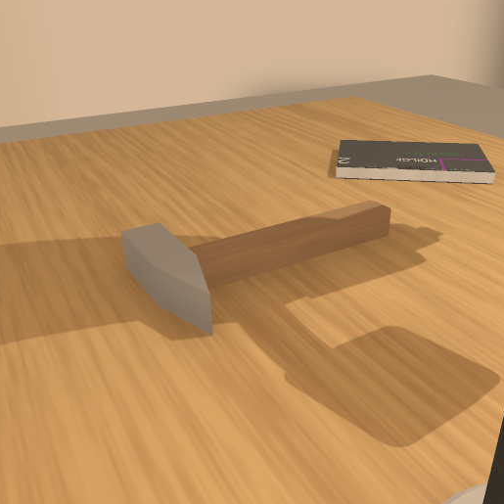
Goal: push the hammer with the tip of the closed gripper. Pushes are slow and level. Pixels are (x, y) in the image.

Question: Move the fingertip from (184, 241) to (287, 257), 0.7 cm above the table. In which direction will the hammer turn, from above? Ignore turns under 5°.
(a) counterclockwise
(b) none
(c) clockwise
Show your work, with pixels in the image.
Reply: In the image, it goes mostly right.
The center of mass is at (179, 266). Projected to the push's height, it's at (180, 274).
The push's line passes above the center of mass.
Pushing right, above the center of mass, turns it clockwise.
Answer: c
